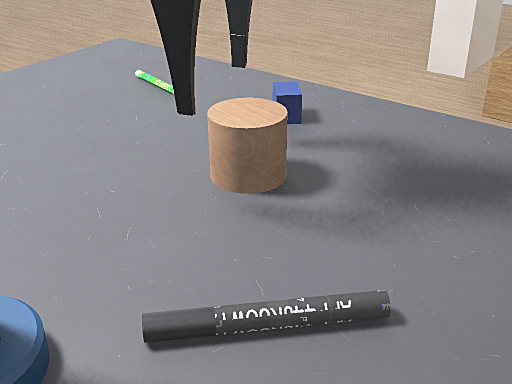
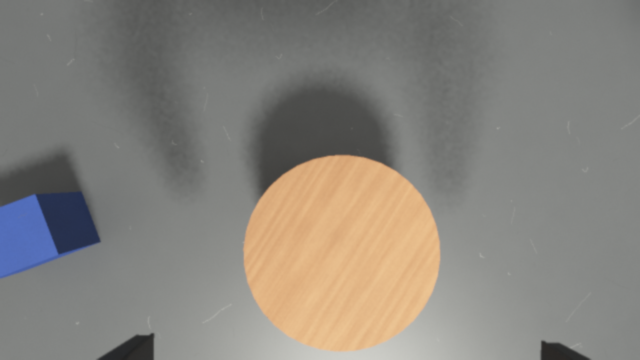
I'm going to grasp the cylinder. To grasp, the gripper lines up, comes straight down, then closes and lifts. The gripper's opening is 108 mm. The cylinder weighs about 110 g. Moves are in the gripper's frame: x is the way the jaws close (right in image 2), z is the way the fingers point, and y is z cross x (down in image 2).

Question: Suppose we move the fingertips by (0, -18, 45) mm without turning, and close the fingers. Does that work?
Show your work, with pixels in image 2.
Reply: Open fingertips: (201, 258) and (475, 263)
Their height above the table: 29 mm
Way in: clear.
The fingers overlap it by 28 mm from their tips.
Width at the pads: 62 mm
Once gripped, the pads press on it about 5° from head-on.
Weight: about 110 g
Center of mass: (337, 239), 8 mm horizontally from the middle of where it's gripped
The pads can hold that.
Answer: Yes

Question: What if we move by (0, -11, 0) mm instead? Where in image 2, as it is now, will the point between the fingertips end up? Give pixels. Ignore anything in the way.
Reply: (348, 319)

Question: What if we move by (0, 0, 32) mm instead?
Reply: (340, 317)

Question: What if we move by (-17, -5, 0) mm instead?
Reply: (285, 339)
